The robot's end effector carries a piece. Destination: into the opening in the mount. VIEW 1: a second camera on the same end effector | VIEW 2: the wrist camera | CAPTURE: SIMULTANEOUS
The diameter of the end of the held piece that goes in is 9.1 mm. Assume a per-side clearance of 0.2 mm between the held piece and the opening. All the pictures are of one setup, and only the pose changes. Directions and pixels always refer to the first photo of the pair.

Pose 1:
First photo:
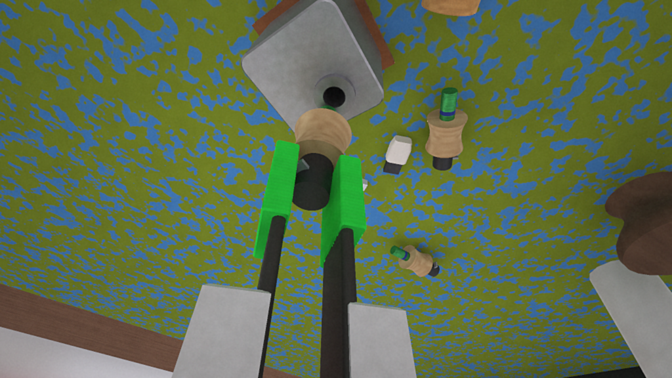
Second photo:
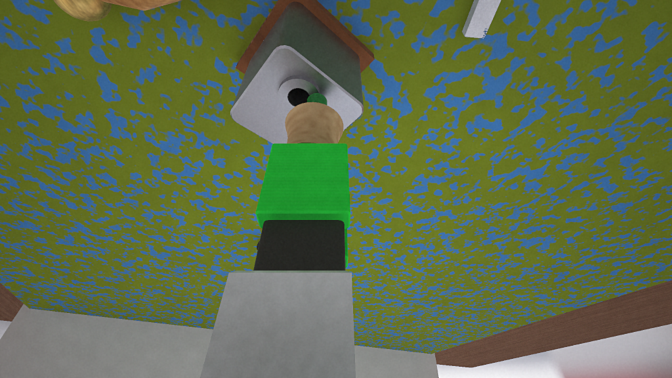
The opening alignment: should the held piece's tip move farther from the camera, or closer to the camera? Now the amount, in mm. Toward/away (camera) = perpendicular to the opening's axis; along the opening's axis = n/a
closer, 8.2 mm
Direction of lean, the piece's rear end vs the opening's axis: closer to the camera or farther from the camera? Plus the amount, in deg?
closer, 1°
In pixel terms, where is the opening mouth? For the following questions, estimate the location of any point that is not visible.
[334, 97]

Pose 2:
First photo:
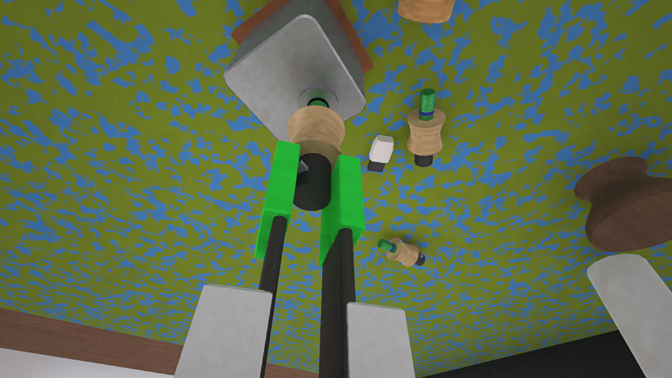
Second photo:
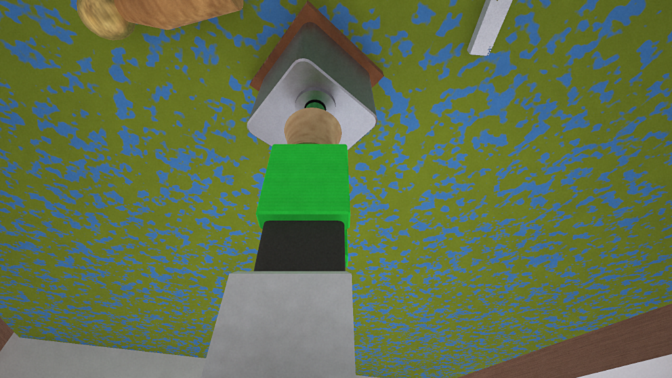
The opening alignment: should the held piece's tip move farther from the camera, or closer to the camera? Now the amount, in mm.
0.0 mm
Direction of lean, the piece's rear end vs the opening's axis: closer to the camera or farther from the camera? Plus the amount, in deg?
0°
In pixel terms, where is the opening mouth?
[318, 107]

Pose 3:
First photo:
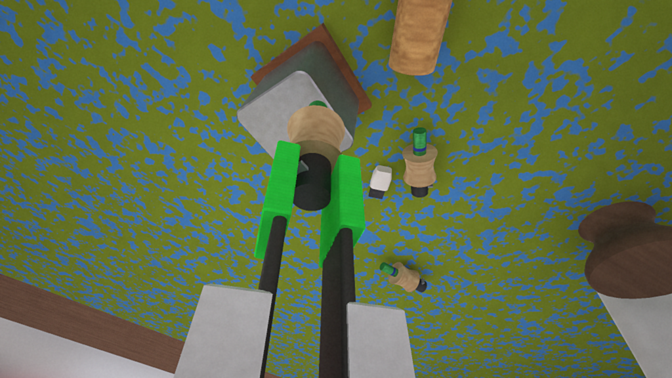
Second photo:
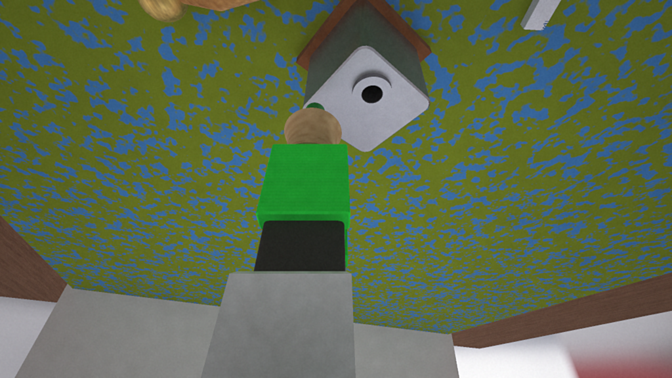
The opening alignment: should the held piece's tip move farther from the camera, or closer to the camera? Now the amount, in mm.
farther, 26.7 mm
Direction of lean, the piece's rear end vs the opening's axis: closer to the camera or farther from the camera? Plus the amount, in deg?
farther, 1°
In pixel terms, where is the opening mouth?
[311, 142]
